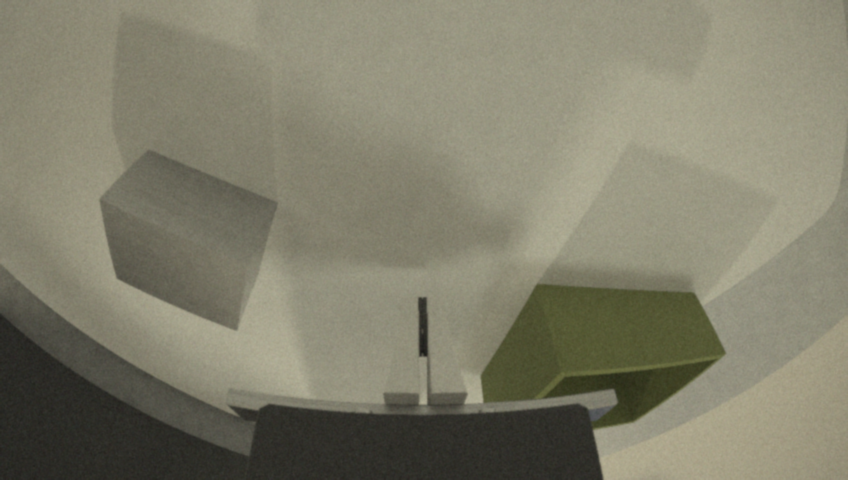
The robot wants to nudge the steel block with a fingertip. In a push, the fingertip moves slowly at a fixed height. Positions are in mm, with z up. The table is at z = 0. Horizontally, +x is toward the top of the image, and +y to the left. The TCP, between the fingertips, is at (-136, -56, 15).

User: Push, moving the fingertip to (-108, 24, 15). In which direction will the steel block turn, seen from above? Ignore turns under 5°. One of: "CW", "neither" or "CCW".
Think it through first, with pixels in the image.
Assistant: The push goes from (422, 300) to (209, 248).
In the image, it goes mostly left.
The center of mass is at (187, 242).
The push's line passes through the center of mass.
Pushing left, through the center of mass, slides it with almost no turn.
Answer: neither

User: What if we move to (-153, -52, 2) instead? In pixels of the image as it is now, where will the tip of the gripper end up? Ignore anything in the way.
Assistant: (413, 301)

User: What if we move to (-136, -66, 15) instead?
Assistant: (448, 300)

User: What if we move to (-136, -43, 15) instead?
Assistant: (388, 300)

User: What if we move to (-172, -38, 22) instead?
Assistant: (382, 361)

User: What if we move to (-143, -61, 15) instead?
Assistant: (435, 311)

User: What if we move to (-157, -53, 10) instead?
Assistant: (415, 321)
